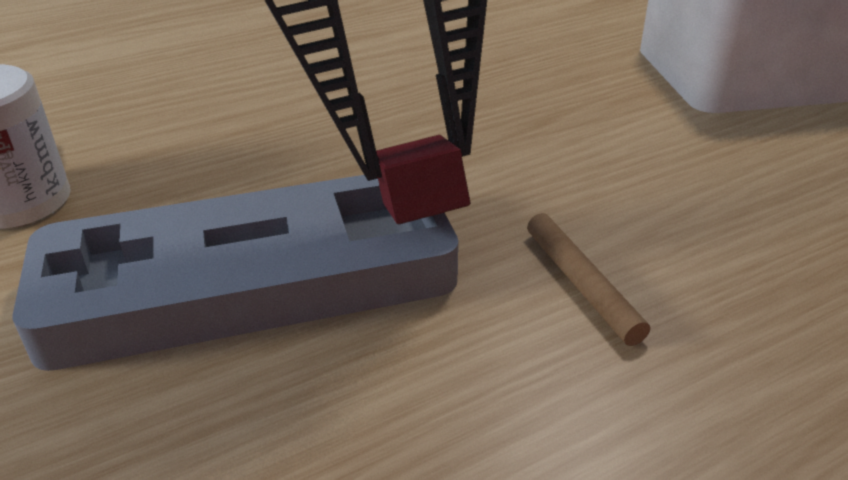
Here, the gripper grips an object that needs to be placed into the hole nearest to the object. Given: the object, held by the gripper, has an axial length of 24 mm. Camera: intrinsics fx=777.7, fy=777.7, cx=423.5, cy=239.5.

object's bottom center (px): [426, 205]
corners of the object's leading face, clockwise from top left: [386, 205], [450, 188], [468, 206], [398, 224]
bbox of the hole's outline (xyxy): [333, 180, 437, 241]
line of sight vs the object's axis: 72.1°
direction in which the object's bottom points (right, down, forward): [0.20, 0.92, 0.35]
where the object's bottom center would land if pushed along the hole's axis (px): [426, 218]
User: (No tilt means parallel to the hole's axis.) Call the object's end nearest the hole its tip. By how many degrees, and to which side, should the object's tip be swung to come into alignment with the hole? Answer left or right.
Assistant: 10.4 degrees, left
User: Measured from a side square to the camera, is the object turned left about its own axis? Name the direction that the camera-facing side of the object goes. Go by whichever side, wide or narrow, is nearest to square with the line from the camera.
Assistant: no
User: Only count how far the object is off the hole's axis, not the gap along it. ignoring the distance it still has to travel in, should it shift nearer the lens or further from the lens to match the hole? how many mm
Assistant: further from the lens, 7 mm
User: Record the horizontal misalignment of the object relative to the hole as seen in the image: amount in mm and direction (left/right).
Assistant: 17 mm right
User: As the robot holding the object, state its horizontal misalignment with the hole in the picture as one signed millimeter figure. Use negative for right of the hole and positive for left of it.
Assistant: -17 mm
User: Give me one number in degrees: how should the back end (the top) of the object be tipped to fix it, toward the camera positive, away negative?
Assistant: +16.7°
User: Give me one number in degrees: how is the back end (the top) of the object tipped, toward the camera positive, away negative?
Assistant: -16.7°
